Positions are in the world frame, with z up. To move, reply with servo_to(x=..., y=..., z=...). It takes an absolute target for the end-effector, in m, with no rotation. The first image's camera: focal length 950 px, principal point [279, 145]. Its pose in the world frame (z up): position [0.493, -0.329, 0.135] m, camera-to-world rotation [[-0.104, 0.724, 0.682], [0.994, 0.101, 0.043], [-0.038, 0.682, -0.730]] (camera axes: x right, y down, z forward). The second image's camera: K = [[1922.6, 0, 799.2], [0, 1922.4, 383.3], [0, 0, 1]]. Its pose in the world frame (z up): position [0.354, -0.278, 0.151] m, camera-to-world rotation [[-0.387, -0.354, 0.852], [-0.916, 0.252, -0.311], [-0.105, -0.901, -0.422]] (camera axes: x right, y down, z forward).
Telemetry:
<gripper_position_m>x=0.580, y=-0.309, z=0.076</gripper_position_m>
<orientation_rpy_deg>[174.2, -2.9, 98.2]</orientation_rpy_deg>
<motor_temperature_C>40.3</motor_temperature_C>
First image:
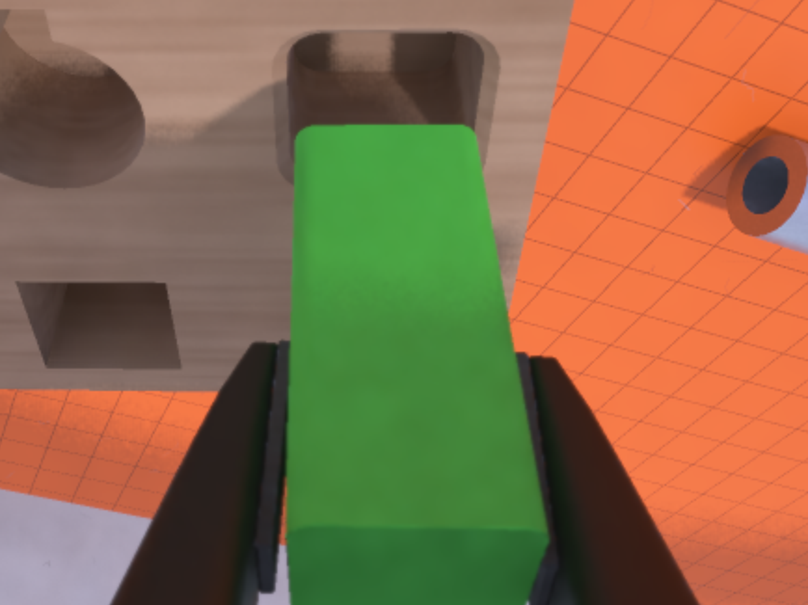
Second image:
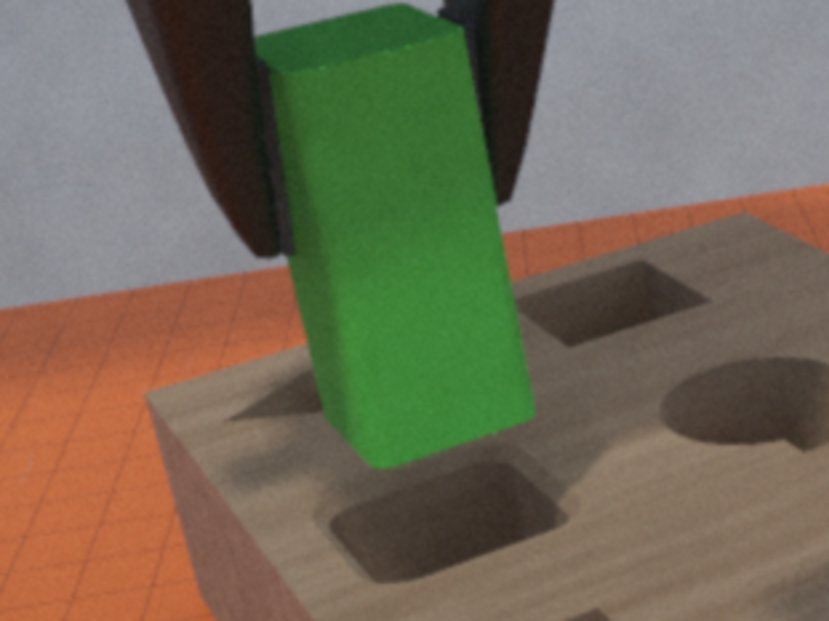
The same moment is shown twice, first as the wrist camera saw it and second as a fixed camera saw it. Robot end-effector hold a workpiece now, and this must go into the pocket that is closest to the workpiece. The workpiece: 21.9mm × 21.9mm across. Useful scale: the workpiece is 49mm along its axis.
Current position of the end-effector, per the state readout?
x=0.580, y=-0.309, z=0.076

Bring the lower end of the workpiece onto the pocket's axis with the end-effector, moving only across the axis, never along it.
servo_to(x=0.580, y=-0.308, z=0.076)

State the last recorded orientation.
[174.2, -2.9, 98.2]

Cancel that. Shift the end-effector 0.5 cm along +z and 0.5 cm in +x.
servo_to(x=0.585, y=-0.309, z=0.081)
